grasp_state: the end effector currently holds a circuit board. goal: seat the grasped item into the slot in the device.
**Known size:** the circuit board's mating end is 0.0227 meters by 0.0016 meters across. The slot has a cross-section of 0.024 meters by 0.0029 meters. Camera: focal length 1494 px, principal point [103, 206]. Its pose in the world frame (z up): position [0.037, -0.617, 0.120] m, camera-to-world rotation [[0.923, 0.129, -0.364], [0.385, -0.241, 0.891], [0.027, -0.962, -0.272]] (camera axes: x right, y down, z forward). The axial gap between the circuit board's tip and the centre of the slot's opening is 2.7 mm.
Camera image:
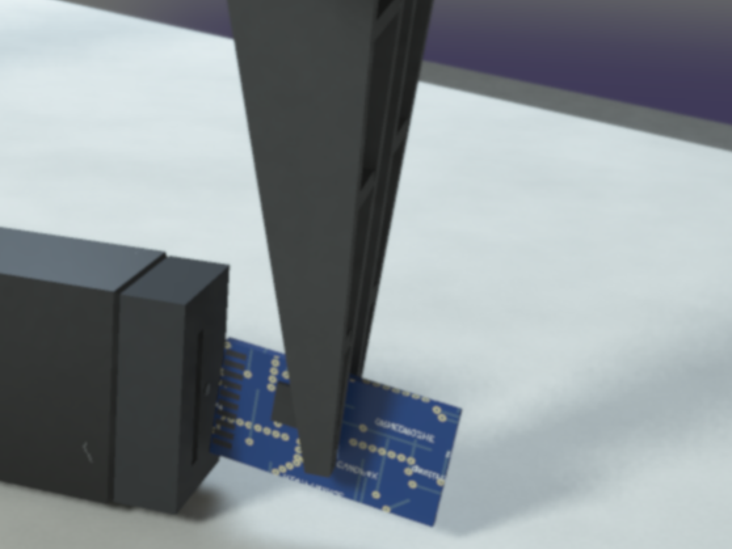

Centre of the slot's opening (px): [197, 397]
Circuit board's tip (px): [218, 395]
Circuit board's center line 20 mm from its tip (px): [331, 431]
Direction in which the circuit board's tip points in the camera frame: [-0.91, -0.26, 0.33]
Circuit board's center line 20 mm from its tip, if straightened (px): [333, 416]
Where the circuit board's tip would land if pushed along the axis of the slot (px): [203, 392]
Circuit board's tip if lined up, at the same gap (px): [212, 400]

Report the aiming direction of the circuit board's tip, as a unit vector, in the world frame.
[-0.99, 0.01, 0.14]

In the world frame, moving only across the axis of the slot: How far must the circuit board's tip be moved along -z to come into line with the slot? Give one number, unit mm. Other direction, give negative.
0

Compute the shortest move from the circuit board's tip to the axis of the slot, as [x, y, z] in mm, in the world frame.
[0.0, -3.1, 0.2]

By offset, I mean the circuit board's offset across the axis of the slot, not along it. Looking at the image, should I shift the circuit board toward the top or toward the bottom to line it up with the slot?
Shift it toward the bottom of the image.

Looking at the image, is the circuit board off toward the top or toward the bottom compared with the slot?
It's off toward the top of the image.

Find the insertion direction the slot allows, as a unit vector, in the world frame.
[-1.00, 0.00, 0.00]

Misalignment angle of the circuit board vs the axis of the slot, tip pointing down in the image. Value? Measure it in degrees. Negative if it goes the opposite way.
-7

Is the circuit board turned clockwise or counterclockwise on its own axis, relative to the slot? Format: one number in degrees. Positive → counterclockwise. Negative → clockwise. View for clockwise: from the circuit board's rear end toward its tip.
9

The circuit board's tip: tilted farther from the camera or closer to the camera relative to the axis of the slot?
Closer

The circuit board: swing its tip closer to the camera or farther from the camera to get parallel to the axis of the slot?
Farther

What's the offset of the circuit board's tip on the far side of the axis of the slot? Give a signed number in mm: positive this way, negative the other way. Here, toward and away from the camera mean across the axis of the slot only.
3
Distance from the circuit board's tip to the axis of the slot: 3 mm
